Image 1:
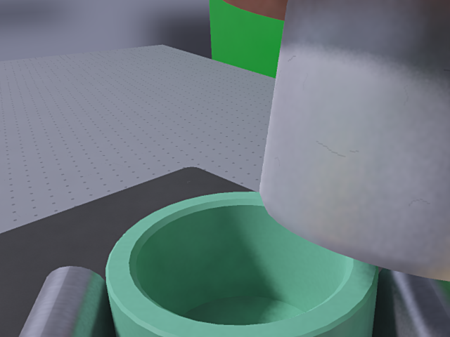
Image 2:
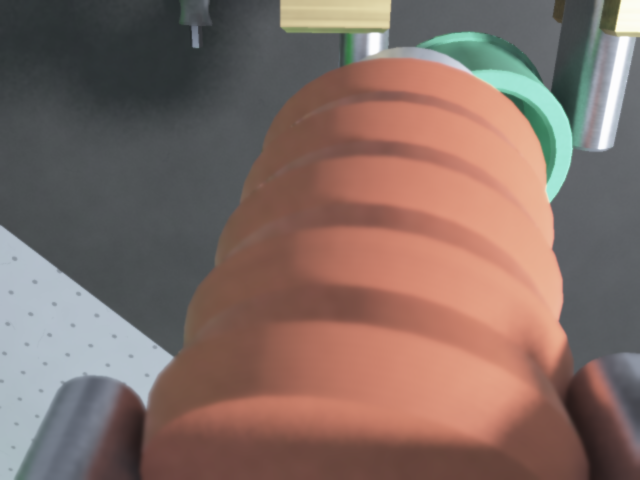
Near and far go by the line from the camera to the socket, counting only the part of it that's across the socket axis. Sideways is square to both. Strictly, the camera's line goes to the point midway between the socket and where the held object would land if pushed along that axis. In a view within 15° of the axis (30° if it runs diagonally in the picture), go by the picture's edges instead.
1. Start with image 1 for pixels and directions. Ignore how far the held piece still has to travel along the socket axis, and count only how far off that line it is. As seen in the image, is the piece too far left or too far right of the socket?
Too far right
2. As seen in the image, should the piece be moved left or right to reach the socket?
Left
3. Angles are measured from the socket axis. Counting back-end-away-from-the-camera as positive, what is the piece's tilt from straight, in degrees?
11.4 degrees
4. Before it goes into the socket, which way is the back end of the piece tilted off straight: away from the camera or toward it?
The back end is tilted 11.4° away from the camera.
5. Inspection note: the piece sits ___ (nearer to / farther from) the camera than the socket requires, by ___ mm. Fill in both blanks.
Nearer to, 9.9 mm
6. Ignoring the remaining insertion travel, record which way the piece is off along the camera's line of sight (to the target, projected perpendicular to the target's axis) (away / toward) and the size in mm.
Toward, 9.9 mm
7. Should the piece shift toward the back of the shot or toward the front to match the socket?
Toward the back
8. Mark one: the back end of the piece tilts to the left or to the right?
right
